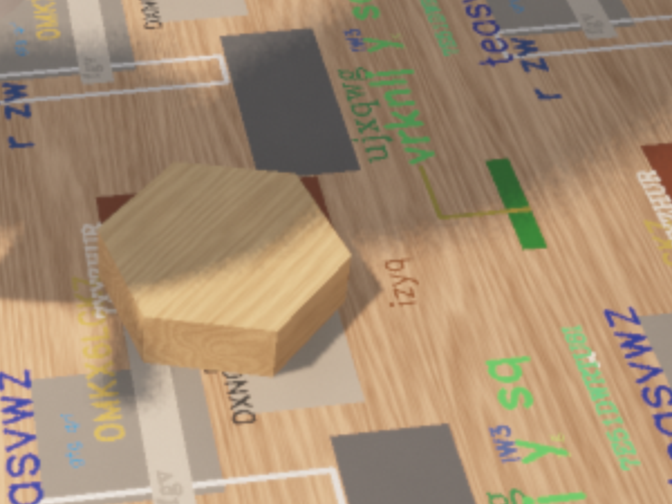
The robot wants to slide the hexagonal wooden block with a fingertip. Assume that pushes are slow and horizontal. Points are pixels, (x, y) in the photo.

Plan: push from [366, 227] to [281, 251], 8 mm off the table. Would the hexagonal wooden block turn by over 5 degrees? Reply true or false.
false
